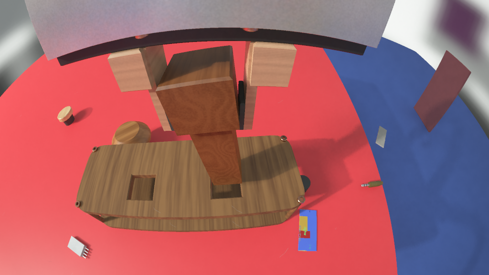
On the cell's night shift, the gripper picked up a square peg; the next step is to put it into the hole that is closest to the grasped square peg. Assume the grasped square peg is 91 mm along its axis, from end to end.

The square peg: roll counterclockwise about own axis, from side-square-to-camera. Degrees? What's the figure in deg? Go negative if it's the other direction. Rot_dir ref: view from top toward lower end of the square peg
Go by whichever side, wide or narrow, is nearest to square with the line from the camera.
-15

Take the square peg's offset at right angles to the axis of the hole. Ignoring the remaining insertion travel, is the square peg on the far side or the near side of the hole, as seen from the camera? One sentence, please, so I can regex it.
It is on the far side.

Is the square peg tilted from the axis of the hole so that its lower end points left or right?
right

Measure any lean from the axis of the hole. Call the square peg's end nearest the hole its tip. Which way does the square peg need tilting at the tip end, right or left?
Left

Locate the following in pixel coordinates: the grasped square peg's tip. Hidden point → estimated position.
(228, 172)

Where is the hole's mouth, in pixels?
(225, 183)

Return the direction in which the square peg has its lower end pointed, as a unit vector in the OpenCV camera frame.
[0.08, 0.62, 0.78]

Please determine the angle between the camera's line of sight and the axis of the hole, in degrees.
26°

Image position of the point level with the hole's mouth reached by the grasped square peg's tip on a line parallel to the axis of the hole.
(228, 179)

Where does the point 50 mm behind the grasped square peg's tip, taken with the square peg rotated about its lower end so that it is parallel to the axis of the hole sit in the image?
(225, 127)

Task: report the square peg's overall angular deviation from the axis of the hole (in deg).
7°
